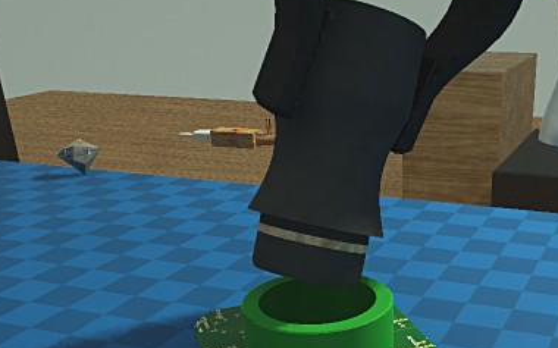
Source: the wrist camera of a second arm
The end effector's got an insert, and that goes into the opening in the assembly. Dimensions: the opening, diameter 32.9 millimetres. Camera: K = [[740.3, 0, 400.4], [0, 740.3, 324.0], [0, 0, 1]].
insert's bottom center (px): (305, 275)
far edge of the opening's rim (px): (315, 276)
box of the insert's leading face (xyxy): [254, 263, 356, 287]
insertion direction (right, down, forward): [0.01, 0.90, 0.44]
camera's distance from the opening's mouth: 20.8 cm
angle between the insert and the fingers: 16°
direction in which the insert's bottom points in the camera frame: [-0.21, 0.97, 0.15]
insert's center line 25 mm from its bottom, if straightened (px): (299, 187)
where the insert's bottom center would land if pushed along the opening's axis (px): (307, 293)
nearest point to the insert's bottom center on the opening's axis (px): (316, 280)
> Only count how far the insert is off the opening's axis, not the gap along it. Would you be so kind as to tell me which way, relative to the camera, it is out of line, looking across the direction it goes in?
Away from the camera
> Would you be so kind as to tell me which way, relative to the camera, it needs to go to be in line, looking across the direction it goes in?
Toward the camera
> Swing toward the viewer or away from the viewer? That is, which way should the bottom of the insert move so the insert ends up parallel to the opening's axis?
away
